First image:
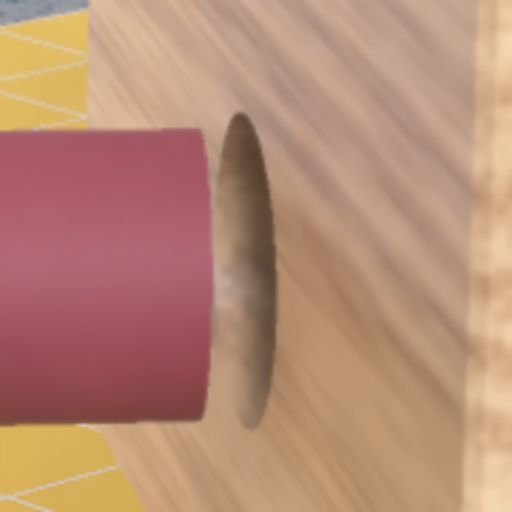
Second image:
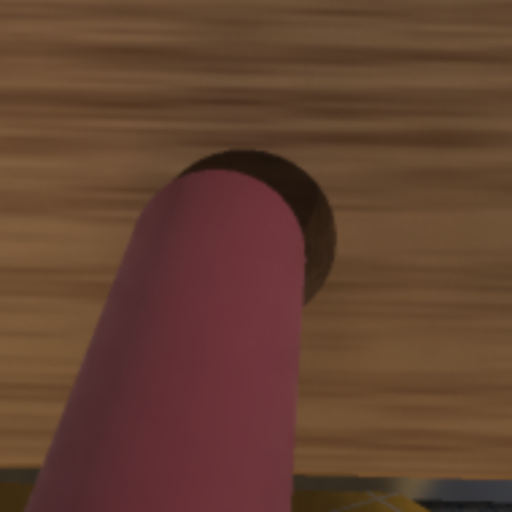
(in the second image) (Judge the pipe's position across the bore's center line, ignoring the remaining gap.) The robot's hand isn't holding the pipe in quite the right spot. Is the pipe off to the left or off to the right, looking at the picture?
It's off to the left.
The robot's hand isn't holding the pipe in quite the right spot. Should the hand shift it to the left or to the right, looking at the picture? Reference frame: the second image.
It should shift it to the right.
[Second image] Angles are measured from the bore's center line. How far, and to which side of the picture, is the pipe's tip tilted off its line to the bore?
6° to the right
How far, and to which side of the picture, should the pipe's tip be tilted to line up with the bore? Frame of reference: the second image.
6° to the left
